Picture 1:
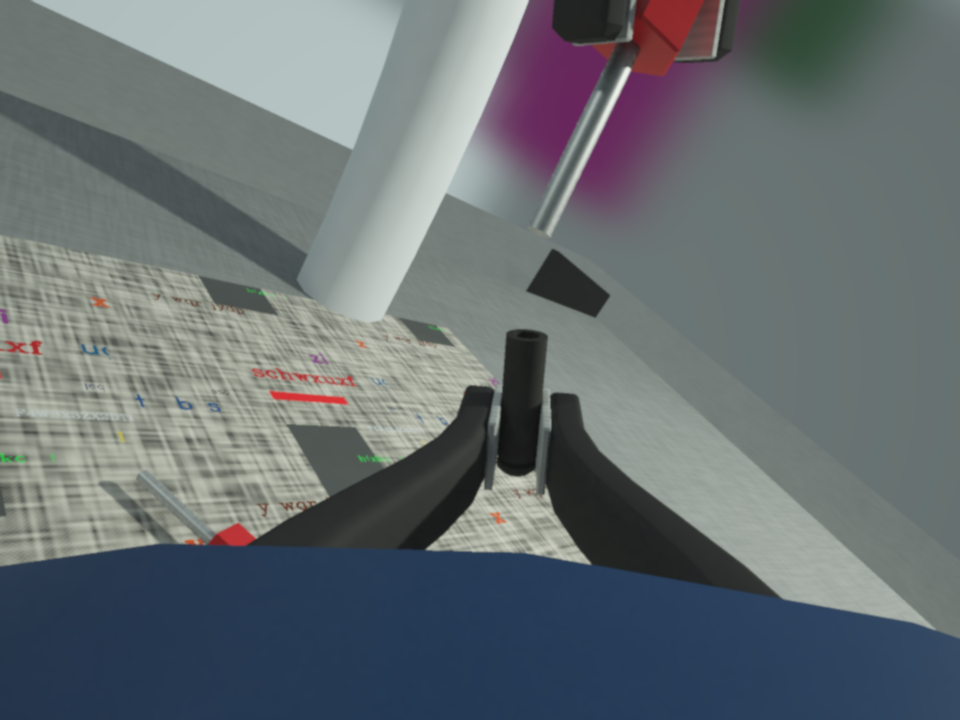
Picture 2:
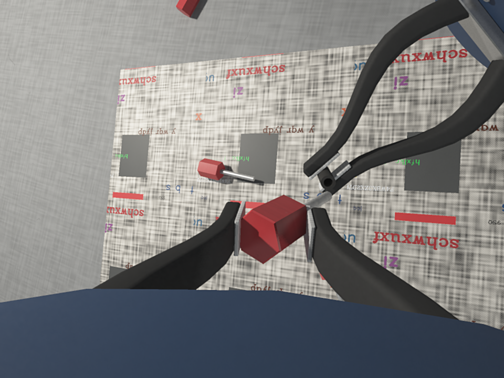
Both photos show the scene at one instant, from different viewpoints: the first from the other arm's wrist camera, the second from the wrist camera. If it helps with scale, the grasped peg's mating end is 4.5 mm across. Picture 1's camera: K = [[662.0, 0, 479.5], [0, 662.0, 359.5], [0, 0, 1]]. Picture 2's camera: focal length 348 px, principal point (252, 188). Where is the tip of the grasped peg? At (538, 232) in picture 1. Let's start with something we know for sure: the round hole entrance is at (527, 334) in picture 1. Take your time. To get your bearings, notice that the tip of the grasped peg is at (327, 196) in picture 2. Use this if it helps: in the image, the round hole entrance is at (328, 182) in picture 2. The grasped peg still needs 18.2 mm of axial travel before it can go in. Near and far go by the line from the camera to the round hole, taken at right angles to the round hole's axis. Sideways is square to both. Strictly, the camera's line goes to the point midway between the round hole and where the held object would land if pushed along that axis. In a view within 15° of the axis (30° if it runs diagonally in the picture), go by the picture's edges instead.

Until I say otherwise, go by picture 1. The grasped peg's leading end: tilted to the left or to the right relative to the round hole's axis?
Left

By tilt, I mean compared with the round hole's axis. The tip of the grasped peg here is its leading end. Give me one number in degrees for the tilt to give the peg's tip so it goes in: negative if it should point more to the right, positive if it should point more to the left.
-20.8°

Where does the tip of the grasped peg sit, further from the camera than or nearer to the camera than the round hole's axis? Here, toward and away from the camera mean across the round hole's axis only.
Further

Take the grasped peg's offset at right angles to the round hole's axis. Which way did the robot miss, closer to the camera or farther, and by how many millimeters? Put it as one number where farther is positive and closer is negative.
+3 mm

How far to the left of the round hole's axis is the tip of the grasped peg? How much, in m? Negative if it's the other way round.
0.000

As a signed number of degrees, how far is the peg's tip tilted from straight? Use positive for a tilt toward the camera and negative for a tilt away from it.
+21.6°

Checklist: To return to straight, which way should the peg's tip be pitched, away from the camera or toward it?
The tip should be pitched 21.6° away from the camera.
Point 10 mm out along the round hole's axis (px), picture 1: (531, 281)
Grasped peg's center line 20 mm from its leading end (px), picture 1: (587, 132)
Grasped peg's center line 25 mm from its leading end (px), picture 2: (303, 210)
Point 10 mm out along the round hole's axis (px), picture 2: (330, 187)
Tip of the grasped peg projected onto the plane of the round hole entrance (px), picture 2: (323, 185)
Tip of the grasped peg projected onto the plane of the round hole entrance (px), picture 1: (530, 330)
